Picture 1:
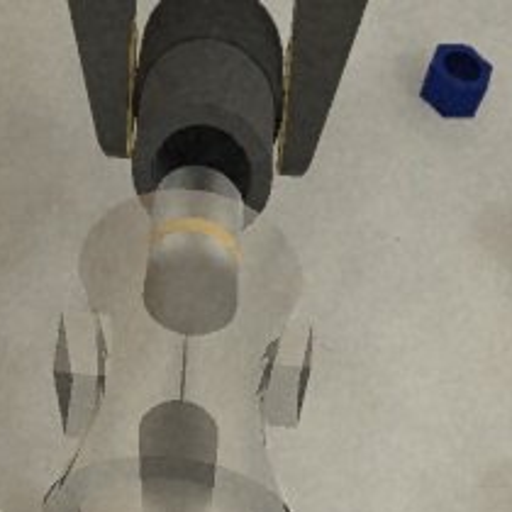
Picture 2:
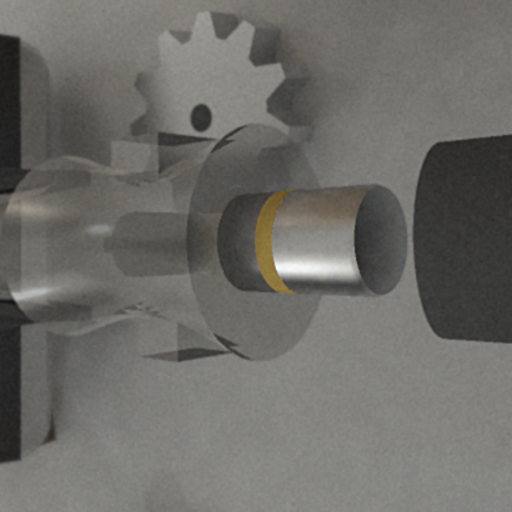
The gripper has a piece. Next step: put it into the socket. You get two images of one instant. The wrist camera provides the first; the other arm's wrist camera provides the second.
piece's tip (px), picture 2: (382, 240)
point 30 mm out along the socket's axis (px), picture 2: (223, 244)
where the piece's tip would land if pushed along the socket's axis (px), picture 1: (201, 176)
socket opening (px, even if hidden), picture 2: (445, 240)
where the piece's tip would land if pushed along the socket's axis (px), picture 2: (445, 239)
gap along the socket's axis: 7.3 mm
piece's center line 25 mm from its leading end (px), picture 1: (188, 325)
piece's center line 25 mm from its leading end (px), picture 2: (222, 243)

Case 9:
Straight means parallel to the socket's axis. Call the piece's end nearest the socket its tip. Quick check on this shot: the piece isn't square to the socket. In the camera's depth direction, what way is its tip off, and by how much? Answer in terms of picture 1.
Toward the camera, 7°

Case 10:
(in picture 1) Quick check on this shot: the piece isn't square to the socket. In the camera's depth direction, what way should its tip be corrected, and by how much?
Away from the camera, 7°
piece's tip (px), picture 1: (198, 203)
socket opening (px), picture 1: (202, 176)
